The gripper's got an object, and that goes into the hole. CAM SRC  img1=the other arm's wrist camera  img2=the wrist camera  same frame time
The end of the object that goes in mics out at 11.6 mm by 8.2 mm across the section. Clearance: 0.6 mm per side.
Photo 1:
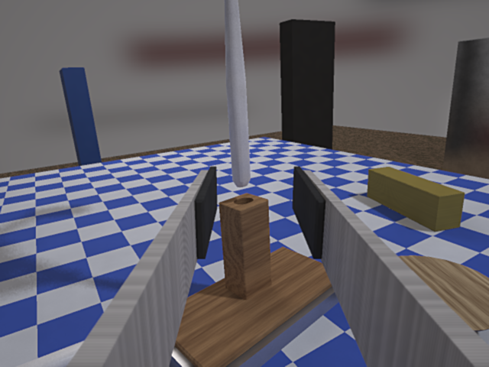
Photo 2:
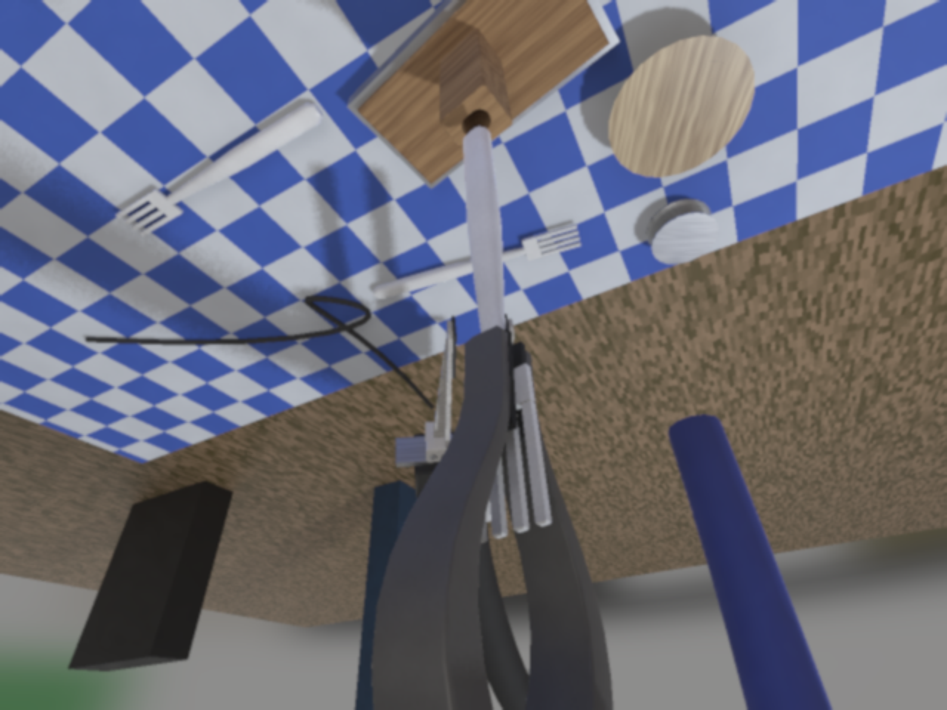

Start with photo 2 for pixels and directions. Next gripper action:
It's lined up and straight, so push it straight in.
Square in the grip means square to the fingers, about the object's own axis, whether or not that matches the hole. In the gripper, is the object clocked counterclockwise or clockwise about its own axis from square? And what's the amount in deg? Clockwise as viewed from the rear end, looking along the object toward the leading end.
counterclockwise, 2°
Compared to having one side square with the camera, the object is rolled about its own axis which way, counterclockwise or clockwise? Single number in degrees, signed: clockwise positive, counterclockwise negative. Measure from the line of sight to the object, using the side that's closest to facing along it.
-34
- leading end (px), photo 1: (242, 185)
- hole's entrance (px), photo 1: (243, 200)
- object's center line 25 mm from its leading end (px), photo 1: (239, 144)
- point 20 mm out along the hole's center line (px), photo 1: (241, 168)
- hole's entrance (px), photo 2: (476, 123)
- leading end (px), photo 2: (476, 134)
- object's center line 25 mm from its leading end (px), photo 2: (479, 170)
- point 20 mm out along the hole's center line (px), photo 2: (478, 149)
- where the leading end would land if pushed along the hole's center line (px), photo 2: (475, 122)
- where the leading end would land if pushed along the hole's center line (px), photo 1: (242, 200)
